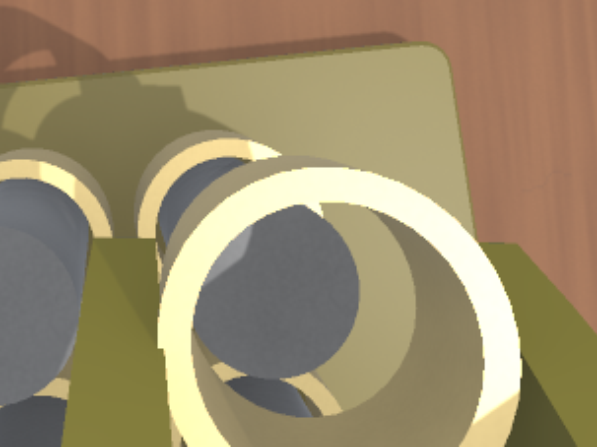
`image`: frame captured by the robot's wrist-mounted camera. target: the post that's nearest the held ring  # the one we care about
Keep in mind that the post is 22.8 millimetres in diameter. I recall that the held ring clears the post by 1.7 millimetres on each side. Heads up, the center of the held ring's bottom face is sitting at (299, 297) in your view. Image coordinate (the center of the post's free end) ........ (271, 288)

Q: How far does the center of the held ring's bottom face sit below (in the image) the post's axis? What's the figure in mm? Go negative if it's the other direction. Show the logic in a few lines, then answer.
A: Leading end at (299, 297), post at (271, 288)
Gap along the axis ≈ 12.1 mm
Pushed straight on, it lands at (278, 272)
Its miss has a component of 16.1 px up in the image
Scale that way ≈ 7.92 px/mm
Offset = 16.1 / 7.92 = 2.0 mm
=> -2.0

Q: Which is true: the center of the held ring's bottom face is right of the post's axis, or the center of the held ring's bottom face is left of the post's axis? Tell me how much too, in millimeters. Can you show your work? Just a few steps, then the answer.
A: Leading end at (299, 297), post at (271, 288)
Gap along the axis ≈ 12.1 mm
Pushed straight on, it lands at (278, 272)
Its miss has a component of 7.3 px right
Scale that way ≈ 7.71 px/mm
Offset = 7.3 / 7.71 = 0.9 mm
=> right, 0.9 mm

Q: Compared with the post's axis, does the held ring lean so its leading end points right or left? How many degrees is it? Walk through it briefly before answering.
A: Leading end at (299, 297)
20 mm back along its center line: (332, 344)
If it were straight, that would be at (348, 355)
The difference has a component of 15.4 px left
At about 10.87 px/mm, that's 15.4 / 10.87 = 1.4 mm
Its back end leans asin(1.4 / 20) = 4° that way, so its leading end points right
=> right, 4°

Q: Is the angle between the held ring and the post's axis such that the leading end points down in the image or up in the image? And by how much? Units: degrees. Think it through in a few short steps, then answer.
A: Leading end at (299, 297)
20 mm back along its center line: (332, 344)
If it were straight, that would be at (348, 355)
The difference has a component of 10.7 px up in the image
At about 11.24 px/mm, that's 10.7 / 11.24 = 1.0 mm
Its back end leans asin(1.0 / 20) = 3° that way, so its leading end points down in the image
=> down, 3°
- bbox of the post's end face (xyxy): [184, 199, 359, 379]
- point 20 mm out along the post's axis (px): (307, 336)
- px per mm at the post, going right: 7.7
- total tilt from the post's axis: 5°
